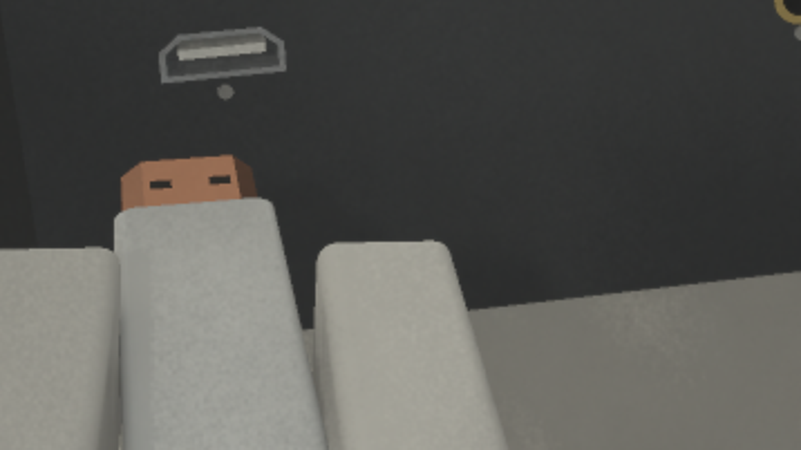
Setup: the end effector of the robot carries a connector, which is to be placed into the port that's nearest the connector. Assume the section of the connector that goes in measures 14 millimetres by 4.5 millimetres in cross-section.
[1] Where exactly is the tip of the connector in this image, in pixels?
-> [186, 174]
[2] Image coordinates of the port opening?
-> [222, 54]
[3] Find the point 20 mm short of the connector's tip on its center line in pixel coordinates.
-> [204, 308]
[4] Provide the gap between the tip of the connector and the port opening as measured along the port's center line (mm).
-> 24.9
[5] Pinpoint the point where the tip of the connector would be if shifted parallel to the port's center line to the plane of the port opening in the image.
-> [191, 66]
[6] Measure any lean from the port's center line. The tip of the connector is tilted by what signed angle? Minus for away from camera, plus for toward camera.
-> +5°
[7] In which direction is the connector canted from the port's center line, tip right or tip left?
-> left
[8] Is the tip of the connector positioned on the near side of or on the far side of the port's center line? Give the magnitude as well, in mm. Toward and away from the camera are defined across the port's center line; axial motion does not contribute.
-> 1.8 mm to the far side
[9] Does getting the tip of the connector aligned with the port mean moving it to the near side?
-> yes
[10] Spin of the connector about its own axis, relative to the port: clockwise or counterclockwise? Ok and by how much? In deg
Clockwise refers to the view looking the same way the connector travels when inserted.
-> 6° clockwise
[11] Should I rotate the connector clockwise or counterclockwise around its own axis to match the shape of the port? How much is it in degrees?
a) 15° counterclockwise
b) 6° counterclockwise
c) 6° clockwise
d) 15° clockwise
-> b
